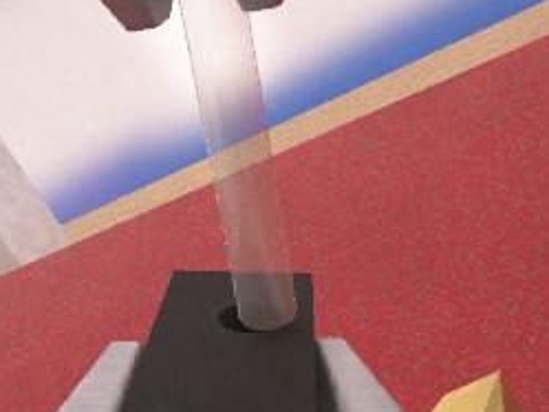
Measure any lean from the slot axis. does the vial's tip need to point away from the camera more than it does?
yes
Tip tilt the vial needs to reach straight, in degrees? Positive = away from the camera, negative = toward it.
+2°
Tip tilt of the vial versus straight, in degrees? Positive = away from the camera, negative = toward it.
-2°
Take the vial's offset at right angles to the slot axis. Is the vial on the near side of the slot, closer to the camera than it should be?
Yes
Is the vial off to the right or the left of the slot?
It's off to the right.
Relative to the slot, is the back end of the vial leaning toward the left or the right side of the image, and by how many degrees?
Toward the left side, 9 degrees
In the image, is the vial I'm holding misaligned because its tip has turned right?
Yes
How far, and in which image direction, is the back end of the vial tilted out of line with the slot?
9° to the left
